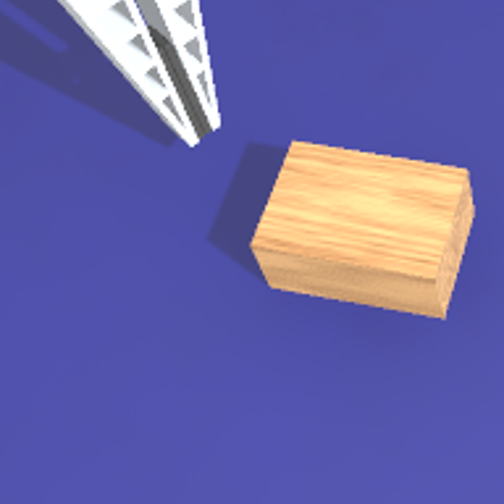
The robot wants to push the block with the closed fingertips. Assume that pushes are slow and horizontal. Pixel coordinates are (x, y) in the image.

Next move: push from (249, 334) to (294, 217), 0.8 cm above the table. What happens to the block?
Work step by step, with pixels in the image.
In the image, it goes mostly up.
The center of mass is at (368, 229). Projected to the push's height, it's at (370, 236).
The push's line passes left of the center of mass.
Pushing up, left of the center of mass, turns it clockwise.
Answer: It slides, and turns clockwise by about 40° (seen from above).
